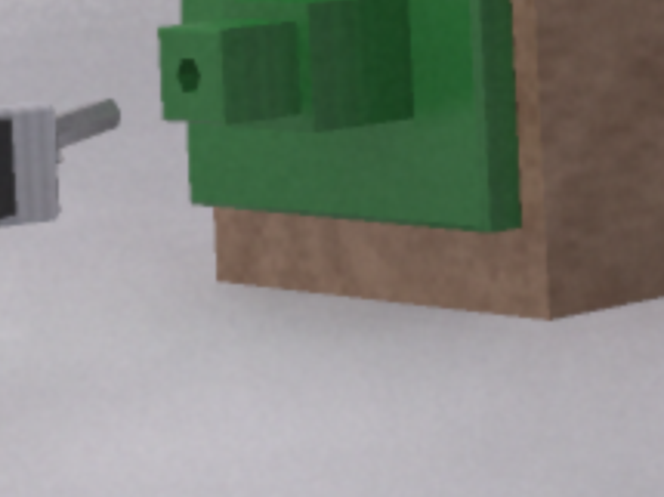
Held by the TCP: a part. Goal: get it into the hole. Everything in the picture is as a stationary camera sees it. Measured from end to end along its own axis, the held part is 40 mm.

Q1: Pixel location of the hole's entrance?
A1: [188, 75]
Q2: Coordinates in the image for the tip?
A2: [111, 112]
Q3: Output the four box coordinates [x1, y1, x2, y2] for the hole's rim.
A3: [177, 58, 200, 93]
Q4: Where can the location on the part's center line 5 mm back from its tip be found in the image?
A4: [74, 125]
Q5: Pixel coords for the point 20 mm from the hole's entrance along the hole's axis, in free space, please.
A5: [38, 94]
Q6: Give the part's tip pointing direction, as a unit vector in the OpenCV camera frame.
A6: [0.67, -0.24, 0.71]
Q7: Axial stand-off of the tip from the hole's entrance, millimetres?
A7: 10 mm
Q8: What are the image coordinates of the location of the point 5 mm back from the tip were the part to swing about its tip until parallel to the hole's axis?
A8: [73, 117]
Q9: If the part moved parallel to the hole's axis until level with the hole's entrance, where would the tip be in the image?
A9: [187, 101]
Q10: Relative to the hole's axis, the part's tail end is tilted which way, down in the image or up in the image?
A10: down
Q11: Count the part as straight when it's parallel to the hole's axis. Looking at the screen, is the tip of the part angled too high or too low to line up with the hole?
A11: Too high
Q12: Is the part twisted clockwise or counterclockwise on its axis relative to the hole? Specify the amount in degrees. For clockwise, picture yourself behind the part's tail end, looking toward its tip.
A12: Unclear from this view: somewhere between 2° clockwise and 32° counterclockwise. A closer look or another angle would help.
